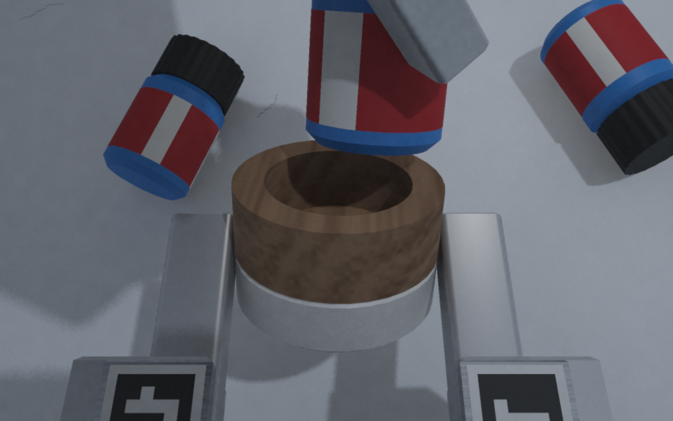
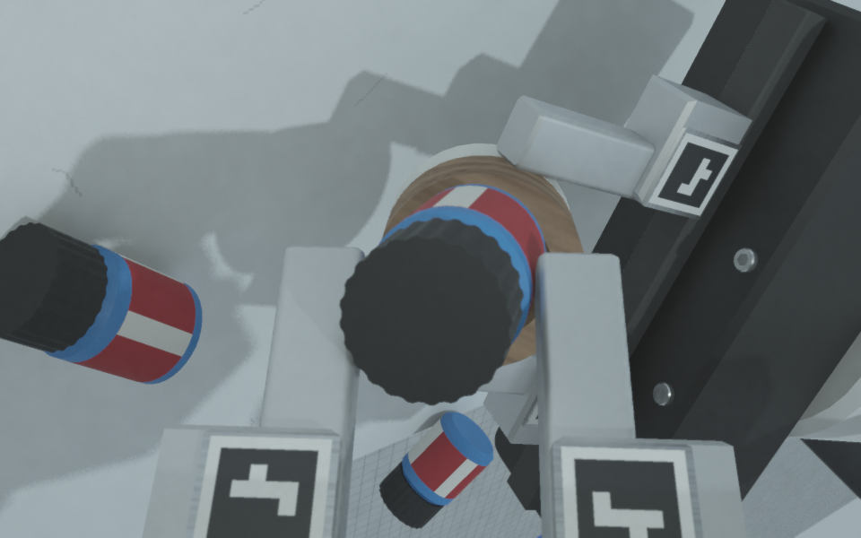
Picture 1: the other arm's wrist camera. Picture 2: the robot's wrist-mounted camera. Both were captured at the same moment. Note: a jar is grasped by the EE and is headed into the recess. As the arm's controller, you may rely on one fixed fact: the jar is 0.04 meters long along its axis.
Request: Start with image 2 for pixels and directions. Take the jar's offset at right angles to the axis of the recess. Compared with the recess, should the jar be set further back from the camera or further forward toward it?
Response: Further back
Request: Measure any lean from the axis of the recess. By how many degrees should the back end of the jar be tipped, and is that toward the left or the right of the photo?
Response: 10°, toward the right.
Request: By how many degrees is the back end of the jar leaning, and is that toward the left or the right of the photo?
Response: 10°, toward the left.
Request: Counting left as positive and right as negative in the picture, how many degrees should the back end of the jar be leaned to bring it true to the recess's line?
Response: -10°
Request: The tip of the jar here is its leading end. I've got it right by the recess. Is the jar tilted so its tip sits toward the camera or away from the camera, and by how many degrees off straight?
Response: Tip away from the camera, 6°
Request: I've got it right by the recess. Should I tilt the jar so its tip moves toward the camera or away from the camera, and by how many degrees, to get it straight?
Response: Tip toward the camera, 6°
